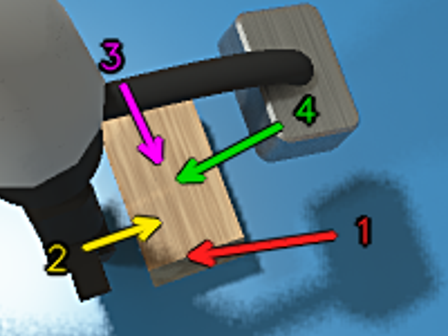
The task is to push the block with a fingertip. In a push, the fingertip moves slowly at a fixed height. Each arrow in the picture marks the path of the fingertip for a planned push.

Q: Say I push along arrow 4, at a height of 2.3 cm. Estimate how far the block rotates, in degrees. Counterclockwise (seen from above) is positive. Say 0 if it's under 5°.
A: 0
